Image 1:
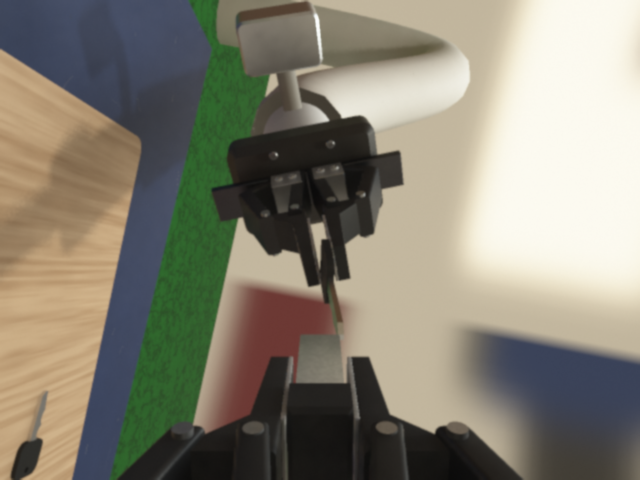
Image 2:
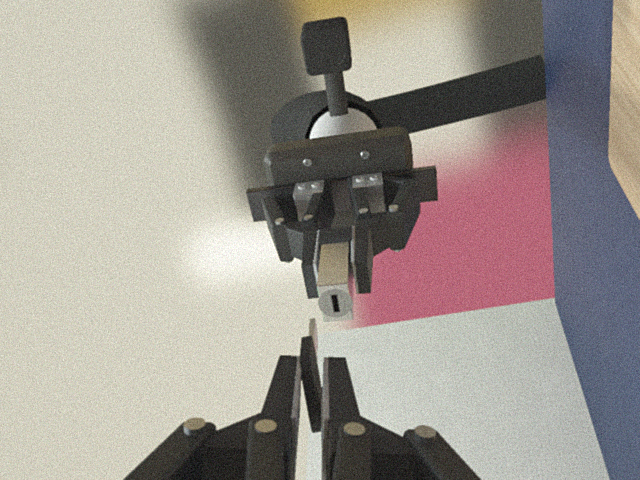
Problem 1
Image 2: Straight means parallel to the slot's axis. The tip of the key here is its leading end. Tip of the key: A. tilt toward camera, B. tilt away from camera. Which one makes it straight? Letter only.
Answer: A
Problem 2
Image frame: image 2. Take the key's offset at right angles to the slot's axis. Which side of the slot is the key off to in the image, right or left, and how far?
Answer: Left, 8 mm
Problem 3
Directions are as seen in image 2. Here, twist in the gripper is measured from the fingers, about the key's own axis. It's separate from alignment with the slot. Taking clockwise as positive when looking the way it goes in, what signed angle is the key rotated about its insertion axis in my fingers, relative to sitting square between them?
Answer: -11°
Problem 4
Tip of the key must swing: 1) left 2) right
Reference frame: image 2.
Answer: 2
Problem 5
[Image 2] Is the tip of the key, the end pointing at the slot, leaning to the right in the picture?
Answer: No
